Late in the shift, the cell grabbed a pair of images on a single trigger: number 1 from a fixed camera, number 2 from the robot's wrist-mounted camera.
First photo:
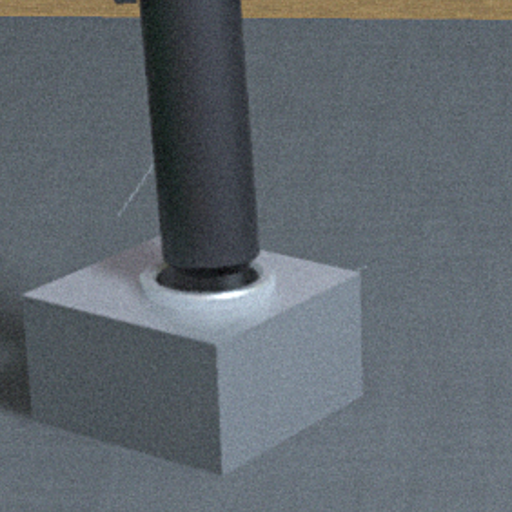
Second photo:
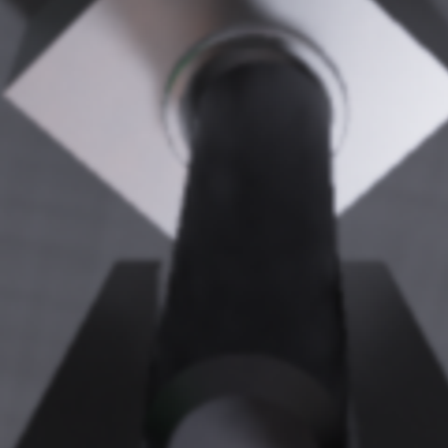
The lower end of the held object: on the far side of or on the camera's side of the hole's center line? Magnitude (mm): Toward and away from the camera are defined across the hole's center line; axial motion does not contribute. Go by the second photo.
0.0 mm
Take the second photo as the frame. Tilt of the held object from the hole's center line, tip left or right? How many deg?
right, 2 degrees
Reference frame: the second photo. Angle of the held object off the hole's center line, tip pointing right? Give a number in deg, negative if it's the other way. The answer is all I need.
2
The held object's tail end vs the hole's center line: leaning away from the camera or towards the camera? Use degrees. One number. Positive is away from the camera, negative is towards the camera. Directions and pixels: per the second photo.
-5
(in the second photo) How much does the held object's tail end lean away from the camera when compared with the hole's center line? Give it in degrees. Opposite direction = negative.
-5
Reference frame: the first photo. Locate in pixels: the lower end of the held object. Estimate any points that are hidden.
(212, 268)
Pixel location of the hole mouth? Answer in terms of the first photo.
(207, 272)
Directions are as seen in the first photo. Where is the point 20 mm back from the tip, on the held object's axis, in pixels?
(201, 132)
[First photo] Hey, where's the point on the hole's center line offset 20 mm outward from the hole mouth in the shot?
(200, 140)
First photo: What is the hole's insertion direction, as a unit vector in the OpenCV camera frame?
[-0.01, 0.90, 0.44]
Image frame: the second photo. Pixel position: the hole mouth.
(255, 116)
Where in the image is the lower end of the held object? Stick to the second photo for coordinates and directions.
(263, 118)
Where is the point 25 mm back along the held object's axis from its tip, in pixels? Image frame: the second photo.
(258, 215)
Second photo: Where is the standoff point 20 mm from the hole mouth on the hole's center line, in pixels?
(256, 208)
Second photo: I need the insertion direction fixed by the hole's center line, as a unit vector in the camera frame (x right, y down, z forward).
[0.01, -0.37, 0.93]
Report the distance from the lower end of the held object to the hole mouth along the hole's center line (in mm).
0.6 mm
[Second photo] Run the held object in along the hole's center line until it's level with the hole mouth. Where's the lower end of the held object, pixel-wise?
(263, 116)
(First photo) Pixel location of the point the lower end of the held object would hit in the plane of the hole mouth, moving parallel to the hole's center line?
(212, 272)
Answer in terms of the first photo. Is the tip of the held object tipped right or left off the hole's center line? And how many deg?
right, 2 degrees
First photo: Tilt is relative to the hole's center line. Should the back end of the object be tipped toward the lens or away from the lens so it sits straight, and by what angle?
Toward the lens, 5°
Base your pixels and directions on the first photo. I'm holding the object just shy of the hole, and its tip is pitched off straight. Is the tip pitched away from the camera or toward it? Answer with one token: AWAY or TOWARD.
TOWARD
